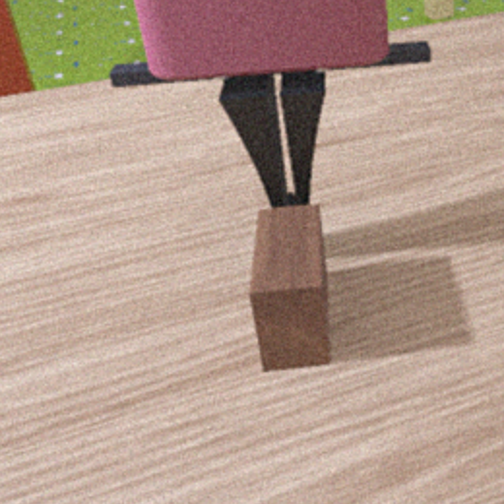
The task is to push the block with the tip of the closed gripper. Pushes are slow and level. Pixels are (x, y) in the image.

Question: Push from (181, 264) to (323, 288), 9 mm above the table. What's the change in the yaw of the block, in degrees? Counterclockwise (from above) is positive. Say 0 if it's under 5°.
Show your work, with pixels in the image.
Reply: In the image, it goes mostly right.
The center of mass is at (292, 283). Projected to the push's height, it's at (295, 300).
The push's line passes above the center of mass.
Pushing right, above the center of mass, turns it clockwise.
Answer: -32
